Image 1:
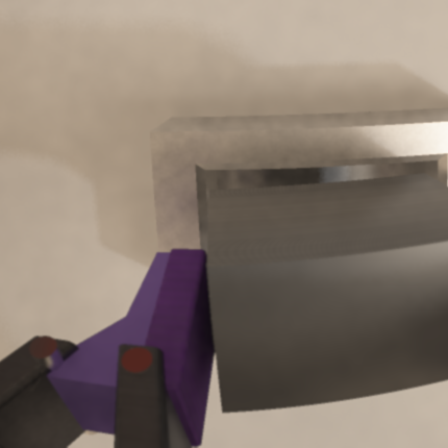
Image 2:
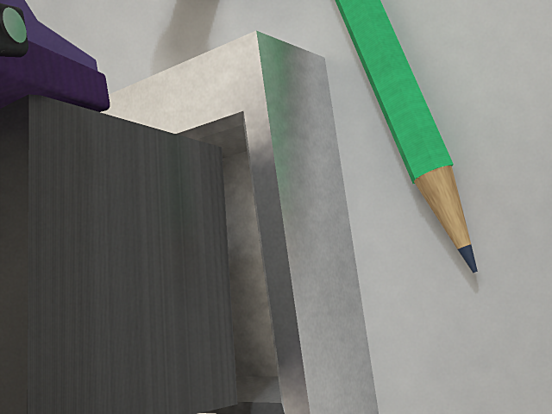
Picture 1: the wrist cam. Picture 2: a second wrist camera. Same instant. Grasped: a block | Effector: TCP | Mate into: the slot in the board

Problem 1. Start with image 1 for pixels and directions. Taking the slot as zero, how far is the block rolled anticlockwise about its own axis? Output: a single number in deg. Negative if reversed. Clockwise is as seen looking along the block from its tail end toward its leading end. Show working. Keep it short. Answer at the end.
Across its leading end, its midline runs from (212,247) to (423,227)
Matched to the slot, that would run from (212,246) to (423,228)
So it's rolled about 0°
Answer: 0
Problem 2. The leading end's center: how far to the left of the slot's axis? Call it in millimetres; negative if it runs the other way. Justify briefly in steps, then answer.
Leading end at (322,239), slot at (325,236)
Gap along the axis ≈ 4.1 mm
Pushed straight in, it lands at (320,233)
Its miss has a component of 4.2 px to the left
Scale that way ≈ 4.24 px/mm
Offset = 4.2 / 4.24 = 1.0 mm
Answer: +1.0
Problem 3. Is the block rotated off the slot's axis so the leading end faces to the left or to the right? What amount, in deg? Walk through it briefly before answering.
Leading end at (322,239)
30 mm back along its center line: (356,297)
If it were straight, that would be at (337,299)
The difference has a component of 19.3 px to the right
At about 5.74 px/mm, that's 19.3 / 5.74 = 3.4 mm
Its tail end leans asin(3.4 / 30) = 7° that way, so its leading end points to the left
Answer: left, 7°
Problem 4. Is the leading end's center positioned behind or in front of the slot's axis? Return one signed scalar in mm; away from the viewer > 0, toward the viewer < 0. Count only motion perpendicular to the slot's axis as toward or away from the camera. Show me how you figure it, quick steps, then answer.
Image 1: leading end at (322,239), slot at (325,236)
Image 2: leading end at (179,277), slot at (194,270)
Let g be the gap along the axis, d the offset away from image 1's camera, and s the offset to the right in image 1
s ≈ -1.0 mm
In image 1 it looks 0.6 mm out along the axis: 0.36 g + 0.93 d + 0.01 s = 0.6
In image 2 it looks 3.3 mm out along the axis: 0.69 g - 0.7 d + 0.17 s = 3.3
Solving: g = 4.1 mm, d = -0.9 mm
Answer: -0.9
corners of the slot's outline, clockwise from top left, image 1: (204,171), (440,161), (435,287), (212,299)
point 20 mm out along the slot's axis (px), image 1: (335,270)
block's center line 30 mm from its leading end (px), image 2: (48,274)
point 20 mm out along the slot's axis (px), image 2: (119,279)
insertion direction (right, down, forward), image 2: [0.58, 0.00, 0.81]
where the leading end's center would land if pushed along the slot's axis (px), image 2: (193,276)
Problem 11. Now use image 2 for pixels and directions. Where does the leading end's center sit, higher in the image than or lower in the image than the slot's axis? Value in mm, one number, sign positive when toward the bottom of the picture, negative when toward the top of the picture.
+1.2
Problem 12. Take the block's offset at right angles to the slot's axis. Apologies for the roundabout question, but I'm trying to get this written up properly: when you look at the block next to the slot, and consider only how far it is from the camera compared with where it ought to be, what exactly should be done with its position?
Move it closer to the camera
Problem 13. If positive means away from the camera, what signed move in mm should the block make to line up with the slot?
-0.6 mm
